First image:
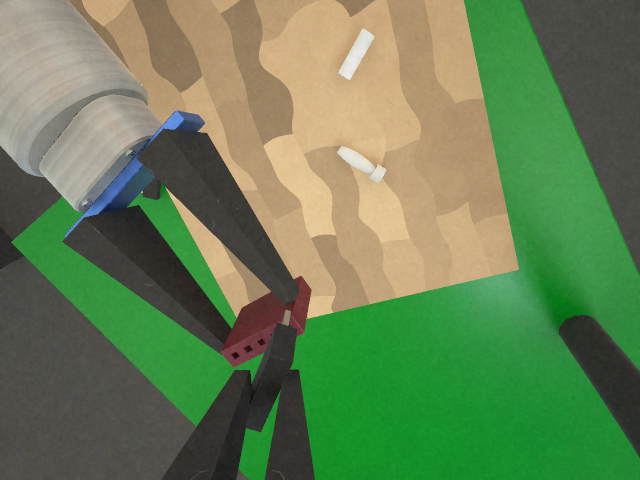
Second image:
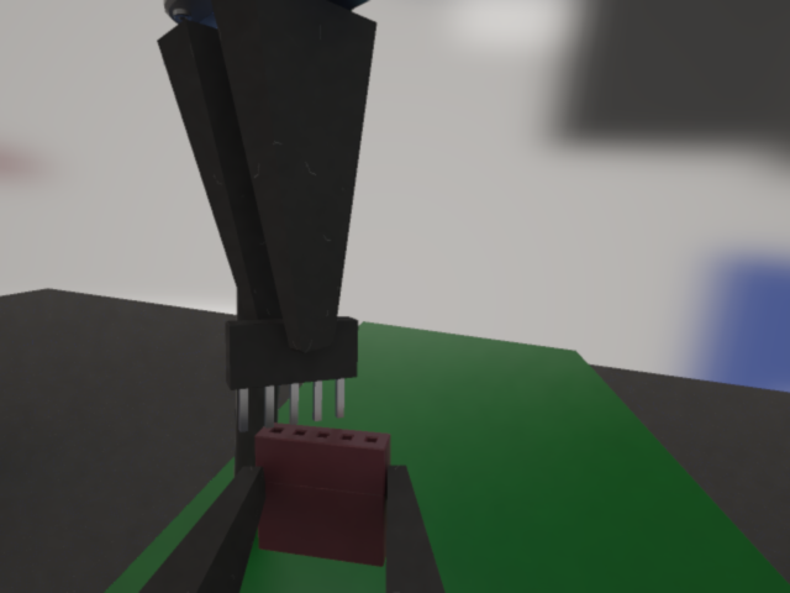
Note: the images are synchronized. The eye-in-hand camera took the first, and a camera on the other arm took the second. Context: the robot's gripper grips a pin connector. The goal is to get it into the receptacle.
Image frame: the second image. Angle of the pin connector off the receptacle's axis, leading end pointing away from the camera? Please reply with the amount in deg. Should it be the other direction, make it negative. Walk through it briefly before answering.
Leading end at (293, 423)
20 mm back along its center line: (293, 363)
If it were straight, that would be at (292, 364)
The difference has a component of 1.2 px farther from the camera
At about 0.94 px/mm, that's 1.2 / 0.94 = 1.3 mm
Its back end leans asin(1.3 / 20) = 4° that way, so its leading end points closer to the camera
Answer: -4
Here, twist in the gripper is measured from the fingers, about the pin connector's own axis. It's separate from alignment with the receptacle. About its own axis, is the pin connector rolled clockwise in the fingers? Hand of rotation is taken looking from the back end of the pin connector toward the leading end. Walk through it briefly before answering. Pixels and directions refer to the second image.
Across its leading end, its midline runs from (239, 430) to (342, 416)
Square in the fingers, that would run from (247, 437) to (333, 410)
So it's rolled about 22° clockwise
Answer: yes
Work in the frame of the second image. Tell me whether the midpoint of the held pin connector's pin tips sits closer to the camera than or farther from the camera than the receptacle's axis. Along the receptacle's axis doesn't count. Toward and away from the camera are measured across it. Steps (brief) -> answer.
The second image: leading end at (293, 423), receptacle at (323, 434)
The first image: leading end at (276, 338), receptacle at (261, 343)
Let g be the gap along the axis, d the offset away from the second image's camera, and s the offset to the right in the second image
s ≈ -9.5 mm
In the second image it looks 4.1 mm out along the axis: 0.9 g + 0.43 d + 0.01 s = 4.1
In the first image it looks 6.1 mm across the axis (right is positive): 0.95 d - 0.32 s = 6.1
Solving: g = 3.1 mm, d = 3.2 mm
Answer: farther
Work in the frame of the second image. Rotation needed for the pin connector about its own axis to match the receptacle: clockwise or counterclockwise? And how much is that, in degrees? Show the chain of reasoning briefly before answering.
Across its leading end, its midline runs from (239, 430) to (342, 416)
Matched to the receptacle, that would run from (245, 418) to (344, 427)
So it's rolled about 37° counterclockwise
Answer: clockwise, 37°
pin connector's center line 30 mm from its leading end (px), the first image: (266, 388)
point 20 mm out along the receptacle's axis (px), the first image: (251, 371)
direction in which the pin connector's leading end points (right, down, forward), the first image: [0.05, -0.44, 0.90]
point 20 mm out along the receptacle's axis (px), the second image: (322, 375)
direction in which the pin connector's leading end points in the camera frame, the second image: [-0.03, 0.99, 0.11]
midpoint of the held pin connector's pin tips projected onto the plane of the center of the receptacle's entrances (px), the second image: (293, 432)
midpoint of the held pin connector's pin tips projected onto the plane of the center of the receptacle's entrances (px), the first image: (277, 334)
